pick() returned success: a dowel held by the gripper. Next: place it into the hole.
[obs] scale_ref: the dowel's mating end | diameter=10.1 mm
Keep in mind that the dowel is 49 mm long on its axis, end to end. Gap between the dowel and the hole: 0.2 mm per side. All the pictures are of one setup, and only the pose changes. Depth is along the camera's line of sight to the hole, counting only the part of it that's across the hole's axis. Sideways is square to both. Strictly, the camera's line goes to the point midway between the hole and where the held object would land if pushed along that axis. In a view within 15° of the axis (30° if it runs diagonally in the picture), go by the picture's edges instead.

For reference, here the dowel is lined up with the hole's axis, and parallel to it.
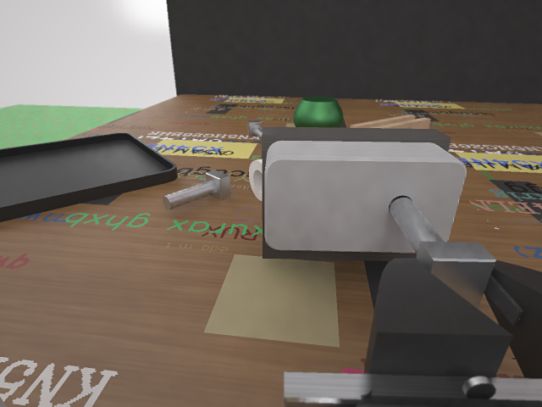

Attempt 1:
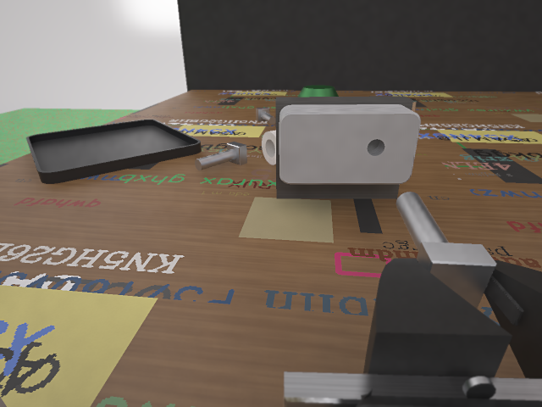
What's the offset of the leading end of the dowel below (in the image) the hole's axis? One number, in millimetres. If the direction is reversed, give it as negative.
2.9
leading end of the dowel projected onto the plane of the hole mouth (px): (369, 152)
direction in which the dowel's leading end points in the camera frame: [0.07, -0.49, 0.87]

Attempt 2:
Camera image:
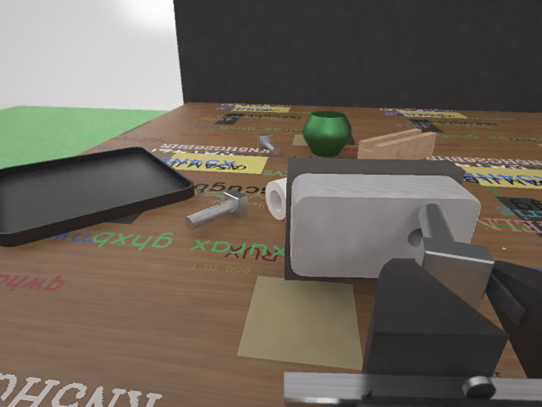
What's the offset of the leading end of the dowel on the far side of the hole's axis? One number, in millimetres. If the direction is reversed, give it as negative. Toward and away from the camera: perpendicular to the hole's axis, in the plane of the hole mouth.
-12.3
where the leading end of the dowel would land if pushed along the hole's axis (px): (425, 207)
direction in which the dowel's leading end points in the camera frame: [0.30, -0.36, 0.88]
